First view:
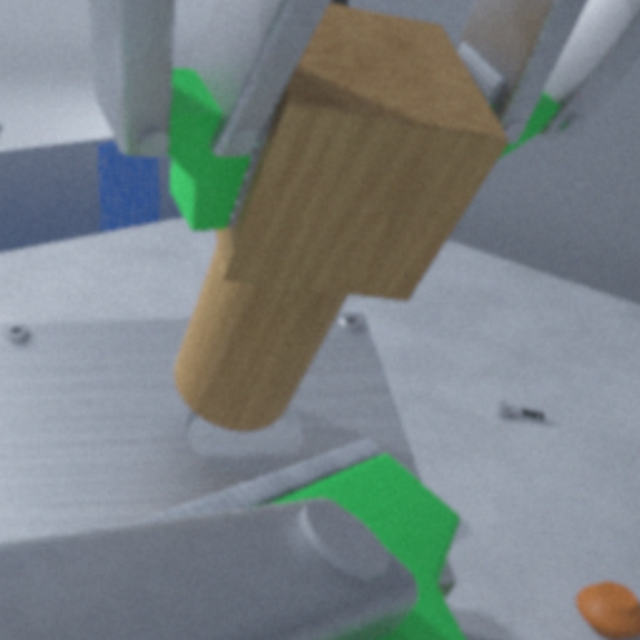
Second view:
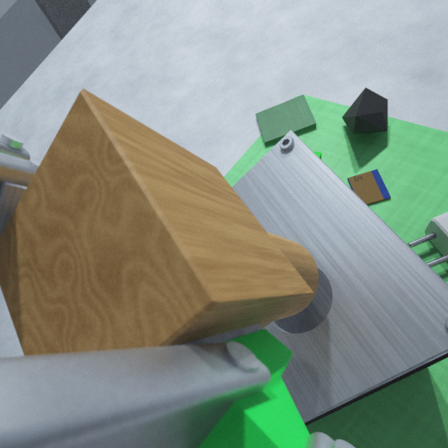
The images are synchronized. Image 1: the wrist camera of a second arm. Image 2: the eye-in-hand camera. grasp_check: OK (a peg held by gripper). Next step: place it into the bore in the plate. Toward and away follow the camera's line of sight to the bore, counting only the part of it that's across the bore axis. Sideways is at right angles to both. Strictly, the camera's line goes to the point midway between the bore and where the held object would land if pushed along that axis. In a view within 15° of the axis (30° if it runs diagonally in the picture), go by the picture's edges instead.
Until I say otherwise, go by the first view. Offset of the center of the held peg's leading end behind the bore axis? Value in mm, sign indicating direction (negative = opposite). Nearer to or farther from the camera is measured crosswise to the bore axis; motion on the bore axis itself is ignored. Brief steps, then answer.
The first view: tip at (232, 381), bore at (244, 428)
The second view: tip at (277, 278), bore at (293, 297)
Let g be the gap along the axis, d the offset away from the first view's camera, and s the offset to the right in the first view
s ≈ -4.5 mm
In the first view it looks 11.4 mm out along the axis: 0.62 g + 0.78 d + 0.01 s = 11.4
In the second view it looks 8.5 mm out along the axis: 0.38 g - 0.63 d - 0.68 s = 8.5
Solving: g = 16.7 mm, d = 1.4 mm
=> 1.4
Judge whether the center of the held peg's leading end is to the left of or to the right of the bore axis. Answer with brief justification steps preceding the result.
Tip at (232, 381), bore at (244, 428)
Gap along the axis ≈ 16.8 mm
Pushed straight in, it lands at (228, 422)
Its miss has a component of 16.7 px to the left
Scale that way ≈ 3.72 px/mm
Offset = 16.7 / 3.72 = 4.5 mm
=> left
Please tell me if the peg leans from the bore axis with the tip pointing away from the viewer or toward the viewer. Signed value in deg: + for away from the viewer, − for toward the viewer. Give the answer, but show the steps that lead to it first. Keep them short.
If it were straight, the peg would be seen about 42° from end-on
It's seen about 41° from end-on
Its rear end leans 42 - 41 = 1° toward the viewer, so its tip points away from the viewer
=> 1
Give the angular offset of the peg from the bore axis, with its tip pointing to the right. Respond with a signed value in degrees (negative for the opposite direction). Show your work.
Tip at (232, 381)
50 mm back along its center line: (295, 237)
If it were straight, that would be at (248, 224)
The difference has a component of 48.0 px to the right
At about 4.77 px/mm, that's 48.0 / 4.77 = 10.1 mm
Its rear end leans asin(10.1 / 50) = 12° that way, so its tip points to the left
=> -12
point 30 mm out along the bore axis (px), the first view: (254, 351)
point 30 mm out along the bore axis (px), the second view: (263, 283)
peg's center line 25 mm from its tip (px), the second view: (250, 277)
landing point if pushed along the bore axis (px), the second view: (293, 286)
